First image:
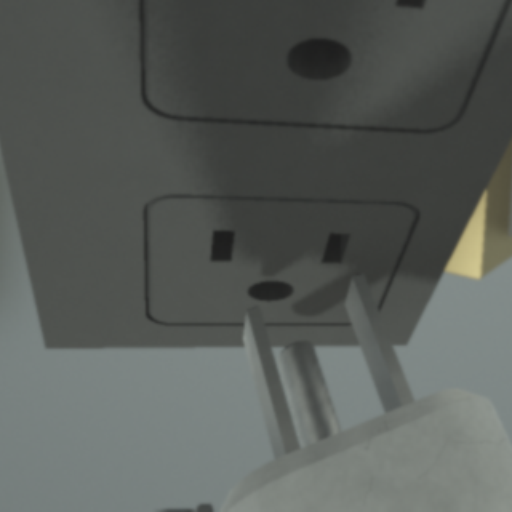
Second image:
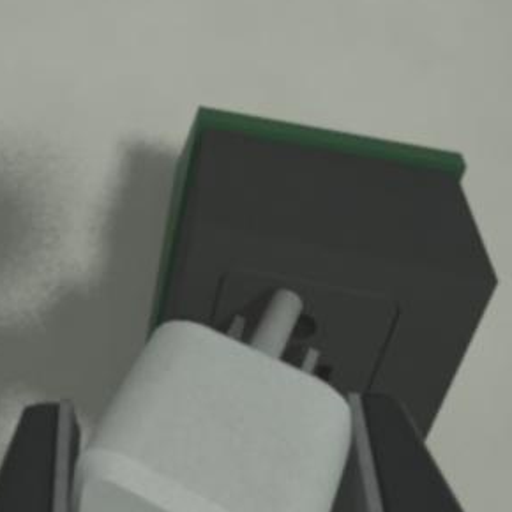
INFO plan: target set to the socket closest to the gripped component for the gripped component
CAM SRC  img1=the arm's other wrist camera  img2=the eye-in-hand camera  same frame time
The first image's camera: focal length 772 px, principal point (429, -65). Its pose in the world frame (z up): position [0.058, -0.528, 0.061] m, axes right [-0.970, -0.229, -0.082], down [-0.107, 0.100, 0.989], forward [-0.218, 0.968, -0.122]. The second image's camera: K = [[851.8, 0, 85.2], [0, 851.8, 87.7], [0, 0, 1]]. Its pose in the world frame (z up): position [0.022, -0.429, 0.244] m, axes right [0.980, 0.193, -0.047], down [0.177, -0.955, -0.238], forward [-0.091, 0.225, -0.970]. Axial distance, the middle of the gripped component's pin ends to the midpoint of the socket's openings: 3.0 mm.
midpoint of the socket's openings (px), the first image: (275, 268)
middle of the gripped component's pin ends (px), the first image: (299, 325)
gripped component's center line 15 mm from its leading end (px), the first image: (340, 453)
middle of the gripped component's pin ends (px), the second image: (280, 323)
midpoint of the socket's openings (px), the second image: (291, 351)
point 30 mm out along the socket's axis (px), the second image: (300, 507)
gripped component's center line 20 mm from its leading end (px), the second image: (238, 415)
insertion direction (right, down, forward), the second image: [0.16, -0.47, 0.87]
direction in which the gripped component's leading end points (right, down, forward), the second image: [0.48, -0.47, 0.74]
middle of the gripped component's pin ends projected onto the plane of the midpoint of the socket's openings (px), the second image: (279, 311)
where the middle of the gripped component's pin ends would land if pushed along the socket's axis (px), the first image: (299, 300)
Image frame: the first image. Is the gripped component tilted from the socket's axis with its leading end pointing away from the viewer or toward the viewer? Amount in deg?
4° away
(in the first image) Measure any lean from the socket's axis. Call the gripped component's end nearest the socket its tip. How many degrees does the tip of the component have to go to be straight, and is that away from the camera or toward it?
4°, toward the camera
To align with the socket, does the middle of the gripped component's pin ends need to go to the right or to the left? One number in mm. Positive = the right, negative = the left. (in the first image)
-3.1
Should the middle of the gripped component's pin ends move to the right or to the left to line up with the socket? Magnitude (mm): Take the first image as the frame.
3.1 mm left
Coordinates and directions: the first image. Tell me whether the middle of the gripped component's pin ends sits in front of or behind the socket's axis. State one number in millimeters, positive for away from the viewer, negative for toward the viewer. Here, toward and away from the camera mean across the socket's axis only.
+8.6
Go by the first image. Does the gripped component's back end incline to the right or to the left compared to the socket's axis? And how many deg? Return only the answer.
19° right
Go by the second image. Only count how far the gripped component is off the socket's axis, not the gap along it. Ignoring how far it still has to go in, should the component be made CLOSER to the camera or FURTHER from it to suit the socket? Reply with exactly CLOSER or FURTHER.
FURTHER
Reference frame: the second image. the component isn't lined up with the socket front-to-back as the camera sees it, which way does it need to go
back, away from the camera
